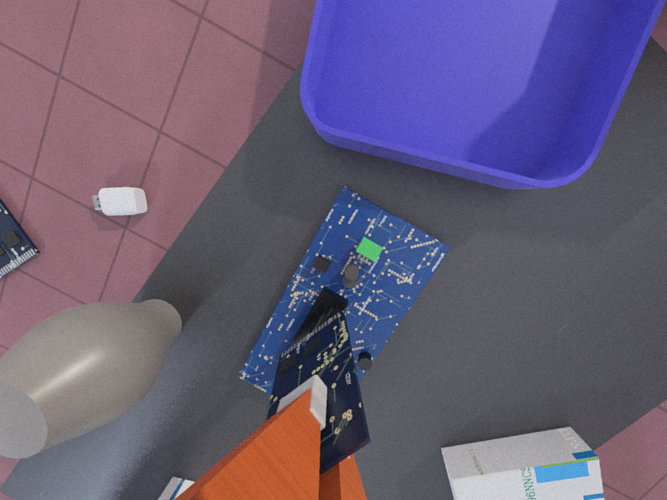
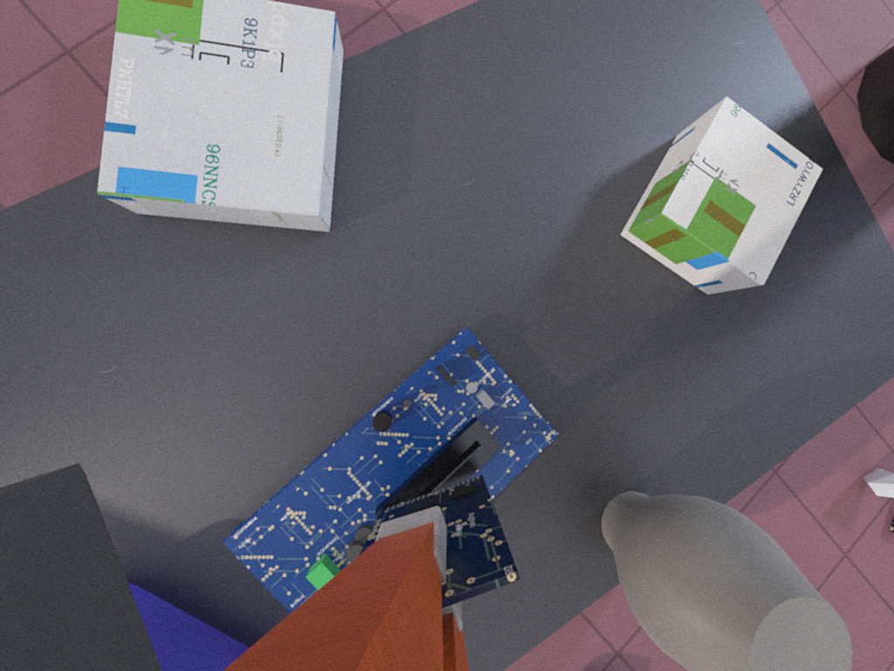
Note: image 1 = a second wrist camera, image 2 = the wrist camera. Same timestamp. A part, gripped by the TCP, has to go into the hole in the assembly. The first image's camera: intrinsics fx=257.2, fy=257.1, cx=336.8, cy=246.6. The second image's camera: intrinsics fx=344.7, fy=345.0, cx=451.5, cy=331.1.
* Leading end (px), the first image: (311, 333)
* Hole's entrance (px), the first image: (310, 338)
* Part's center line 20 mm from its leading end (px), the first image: (310, 358)
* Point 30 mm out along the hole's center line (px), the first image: (297, 378)
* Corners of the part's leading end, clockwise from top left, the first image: (280, 354), (342, 309), (344, 311), (282, 356)
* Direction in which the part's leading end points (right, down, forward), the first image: [-0.07, -0.24, 0.97]
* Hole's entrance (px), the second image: (440, 480)
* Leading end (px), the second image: (433, 494)
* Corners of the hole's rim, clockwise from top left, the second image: (397, 515), (476, 441), (480, 445), (401, 520)
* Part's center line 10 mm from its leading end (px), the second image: (431, 503)
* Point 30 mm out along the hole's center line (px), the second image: (449, 516)
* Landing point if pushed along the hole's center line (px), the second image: (432, 491)
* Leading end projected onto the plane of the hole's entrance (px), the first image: (312, 330)

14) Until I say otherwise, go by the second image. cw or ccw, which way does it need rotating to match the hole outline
ccw

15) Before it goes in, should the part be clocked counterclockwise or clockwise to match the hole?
counterclockwise

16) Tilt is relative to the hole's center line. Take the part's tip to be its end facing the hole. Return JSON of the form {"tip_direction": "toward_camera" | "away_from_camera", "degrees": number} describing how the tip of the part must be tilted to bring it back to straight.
{"tip_direction": "toward_camera", "degrees": 6}

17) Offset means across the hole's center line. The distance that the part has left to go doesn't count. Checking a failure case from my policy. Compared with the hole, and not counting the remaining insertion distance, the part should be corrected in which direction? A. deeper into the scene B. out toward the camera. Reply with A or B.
B

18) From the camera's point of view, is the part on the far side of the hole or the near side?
The far side

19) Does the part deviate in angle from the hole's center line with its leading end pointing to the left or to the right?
Right

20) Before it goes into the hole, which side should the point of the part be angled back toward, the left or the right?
It should be angled back toward the left.

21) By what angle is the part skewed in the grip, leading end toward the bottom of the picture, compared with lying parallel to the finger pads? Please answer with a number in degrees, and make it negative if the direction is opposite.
10
